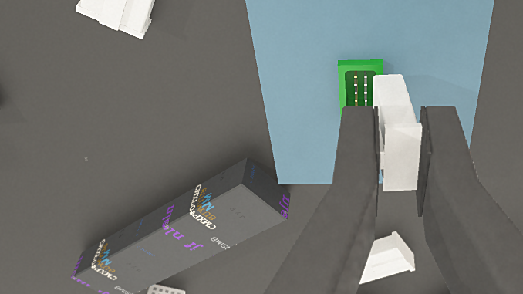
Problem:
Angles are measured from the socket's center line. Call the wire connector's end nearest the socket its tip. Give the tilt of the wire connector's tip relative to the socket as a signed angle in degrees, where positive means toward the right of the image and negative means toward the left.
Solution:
-5°

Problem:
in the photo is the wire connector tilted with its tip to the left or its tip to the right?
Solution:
left

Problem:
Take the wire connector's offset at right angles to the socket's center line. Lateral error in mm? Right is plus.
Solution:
8 mm

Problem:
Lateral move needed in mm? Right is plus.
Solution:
-8 mm

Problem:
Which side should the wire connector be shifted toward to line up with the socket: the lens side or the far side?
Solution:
the far side

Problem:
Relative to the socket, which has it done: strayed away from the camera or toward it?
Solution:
toward

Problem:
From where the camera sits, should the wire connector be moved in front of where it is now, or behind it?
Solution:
behind

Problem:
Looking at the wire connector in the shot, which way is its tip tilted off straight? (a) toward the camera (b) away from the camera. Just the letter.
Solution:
b

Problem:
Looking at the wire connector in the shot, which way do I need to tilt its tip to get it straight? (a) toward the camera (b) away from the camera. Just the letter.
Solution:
a
